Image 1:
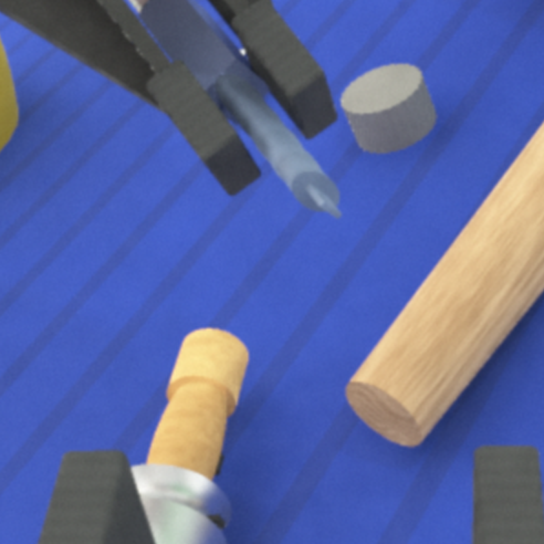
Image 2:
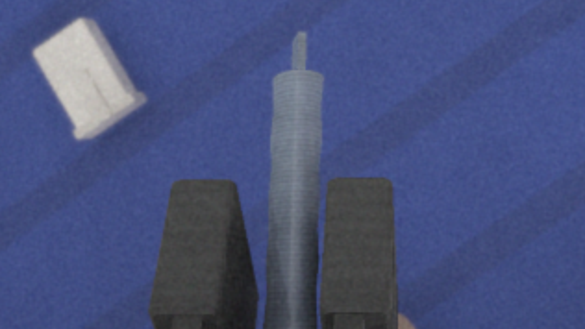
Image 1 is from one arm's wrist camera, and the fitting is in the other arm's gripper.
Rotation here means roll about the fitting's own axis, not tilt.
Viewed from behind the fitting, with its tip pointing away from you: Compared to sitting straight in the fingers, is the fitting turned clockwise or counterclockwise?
Clockwise
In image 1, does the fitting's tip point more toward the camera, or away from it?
Toward
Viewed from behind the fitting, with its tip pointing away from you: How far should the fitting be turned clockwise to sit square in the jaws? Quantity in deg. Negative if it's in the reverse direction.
-14
